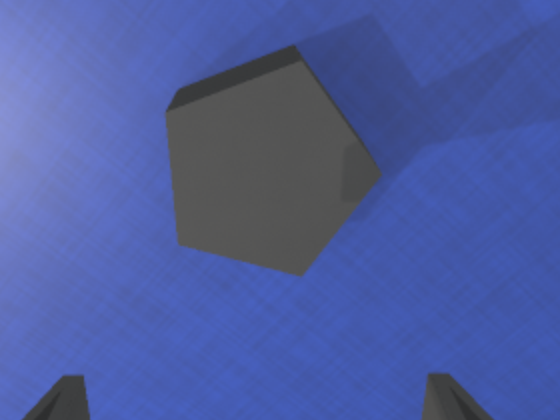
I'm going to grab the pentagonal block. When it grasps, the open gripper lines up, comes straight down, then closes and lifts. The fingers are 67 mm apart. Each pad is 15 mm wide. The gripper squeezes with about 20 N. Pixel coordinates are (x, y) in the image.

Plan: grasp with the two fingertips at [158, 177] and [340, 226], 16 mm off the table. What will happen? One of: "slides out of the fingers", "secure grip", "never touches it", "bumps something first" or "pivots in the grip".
secure grip
